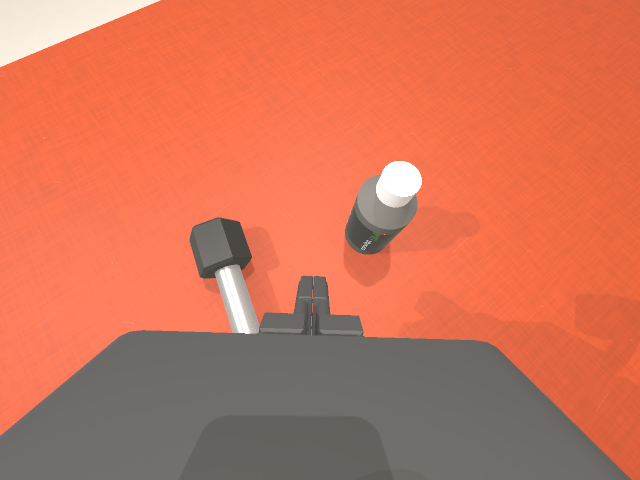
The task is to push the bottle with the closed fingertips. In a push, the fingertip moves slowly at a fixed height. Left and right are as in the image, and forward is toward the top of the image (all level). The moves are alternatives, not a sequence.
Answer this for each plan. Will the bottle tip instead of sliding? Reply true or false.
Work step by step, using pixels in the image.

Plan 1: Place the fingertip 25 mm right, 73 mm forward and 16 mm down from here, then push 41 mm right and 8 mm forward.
Center of mass: (377, 216)
Path: (348, 192) to (404, 182)
The push is 111 mm up, and the edge of the base is 25 mm past the center of mass.
Tipping takes table friction over about 0.2, and most tables have more.
Answer: true

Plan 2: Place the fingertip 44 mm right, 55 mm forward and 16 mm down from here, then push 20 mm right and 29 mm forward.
Center of mass: (377, 216)
Path: (376, 215) to (401, 179)
The push is 111 mm up, and the edge of the base is 25 mm past the center of mass.
Tipping takes table friction over about 0.2, and most tables have more.
Answer: true
